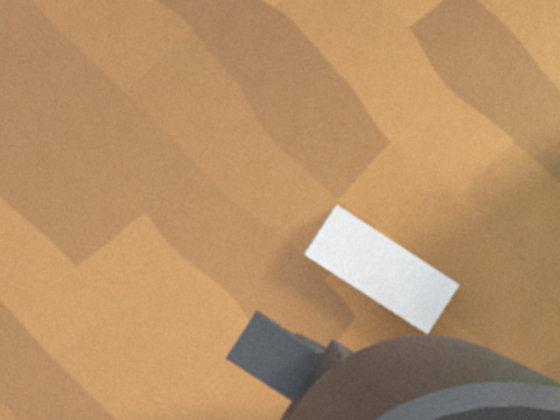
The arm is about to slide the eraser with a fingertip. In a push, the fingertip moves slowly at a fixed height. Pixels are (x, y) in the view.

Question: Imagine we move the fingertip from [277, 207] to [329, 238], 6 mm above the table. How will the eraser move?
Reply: It slides along with almost no turn.
